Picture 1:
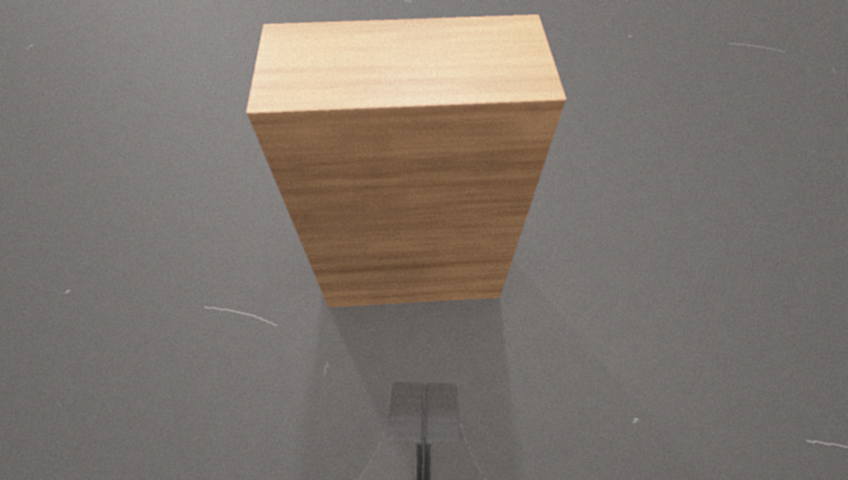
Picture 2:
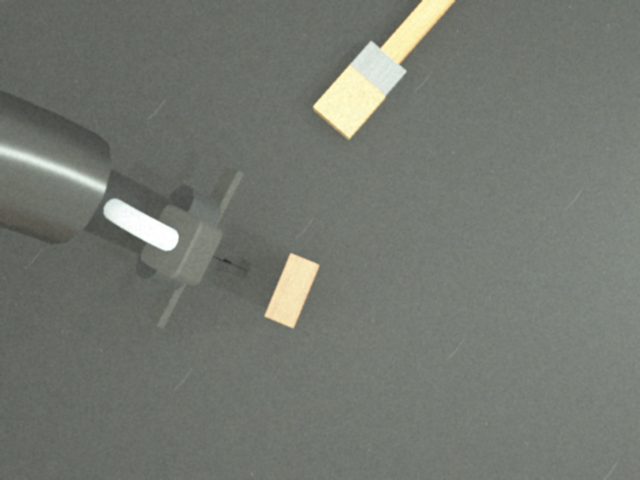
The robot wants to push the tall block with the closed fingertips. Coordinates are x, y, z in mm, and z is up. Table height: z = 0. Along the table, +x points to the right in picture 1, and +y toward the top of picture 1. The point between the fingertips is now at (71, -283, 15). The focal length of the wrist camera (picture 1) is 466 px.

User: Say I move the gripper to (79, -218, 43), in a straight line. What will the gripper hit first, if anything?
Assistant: The tall block
